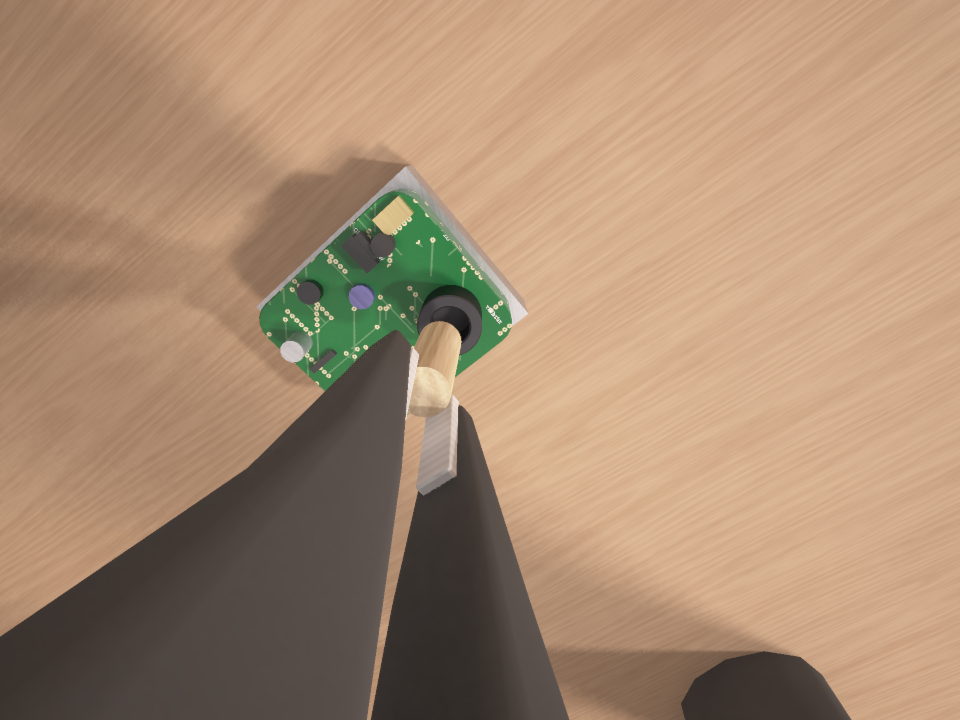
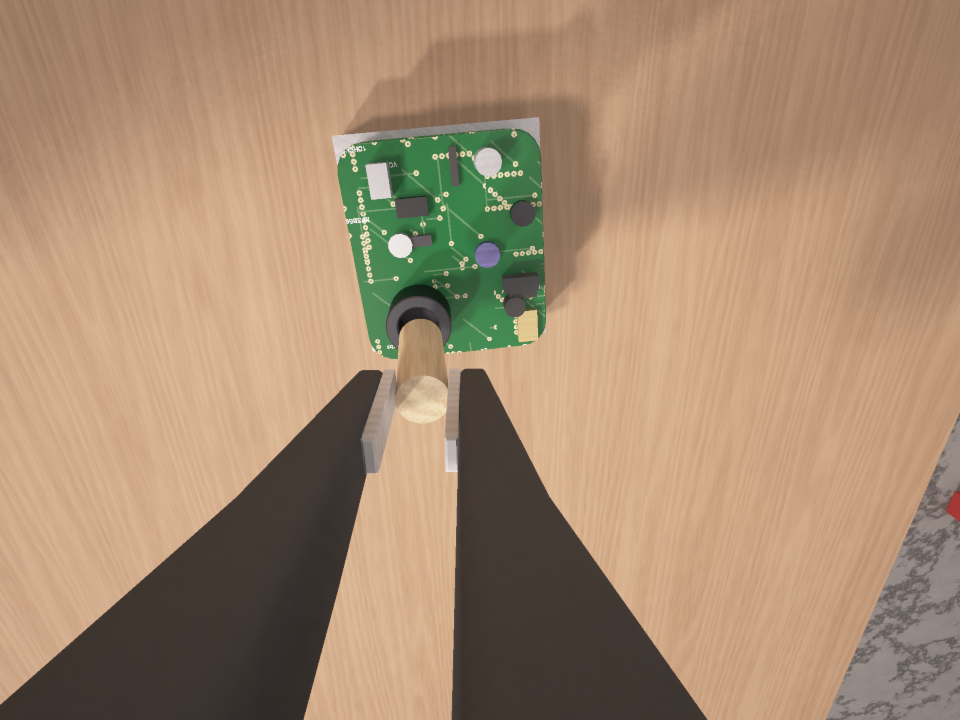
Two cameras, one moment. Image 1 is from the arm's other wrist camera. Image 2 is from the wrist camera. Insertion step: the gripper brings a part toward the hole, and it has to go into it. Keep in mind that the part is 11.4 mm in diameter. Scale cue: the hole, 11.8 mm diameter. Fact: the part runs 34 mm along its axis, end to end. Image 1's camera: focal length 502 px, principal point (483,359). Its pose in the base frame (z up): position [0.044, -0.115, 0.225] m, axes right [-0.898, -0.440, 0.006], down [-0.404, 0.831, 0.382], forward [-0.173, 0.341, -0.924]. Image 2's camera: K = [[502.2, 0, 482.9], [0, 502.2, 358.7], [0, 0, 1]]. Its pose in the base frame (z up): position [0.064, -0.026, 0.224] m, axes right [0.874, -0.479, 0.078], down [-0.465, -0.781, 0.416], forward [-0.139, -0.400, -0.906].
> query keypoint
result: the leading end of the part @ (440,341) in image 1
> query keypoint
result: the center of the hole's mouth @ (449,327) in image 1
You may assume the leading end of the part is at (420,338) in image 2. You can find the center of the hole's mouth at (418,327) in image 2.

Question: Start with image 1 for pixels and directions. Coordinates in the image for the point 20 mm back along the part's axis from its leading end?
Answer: (431,368)
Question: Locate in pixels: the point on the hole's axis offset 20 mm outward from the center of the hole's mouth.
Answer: (445,352)
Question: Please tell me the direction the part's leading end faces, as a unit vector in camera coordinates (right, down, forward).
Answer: [0.02, -0.34, 0.94]
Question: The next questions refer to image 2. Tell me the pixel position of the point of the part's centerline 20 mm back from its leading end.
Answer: (421,371)
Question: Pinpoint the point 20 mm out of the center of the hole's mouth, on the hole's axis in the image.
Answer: (415,355)
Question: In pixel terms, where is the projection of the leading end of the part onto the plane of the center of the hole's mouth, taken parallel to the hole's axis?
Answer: (422,322)
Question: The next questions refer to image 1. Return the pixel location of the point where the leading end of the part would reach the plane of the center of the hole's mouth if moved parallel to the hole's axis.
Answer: (443,326)
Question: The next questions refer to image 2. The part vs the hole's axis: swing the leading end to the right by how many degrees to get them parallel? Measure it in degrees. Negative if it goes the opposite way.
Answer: 2.8
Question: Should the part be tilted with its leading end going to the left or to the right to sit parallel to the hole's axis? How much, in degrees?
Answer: 2.8° right
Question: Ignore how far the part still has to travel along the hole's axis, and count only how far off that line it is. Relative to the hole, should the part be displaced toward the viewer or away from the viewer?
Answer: Away from the viewer
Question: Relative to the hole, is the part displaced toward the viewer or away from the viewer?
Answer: Toward the viewer
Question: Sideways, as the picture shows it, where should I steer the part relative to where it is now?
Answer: Further left
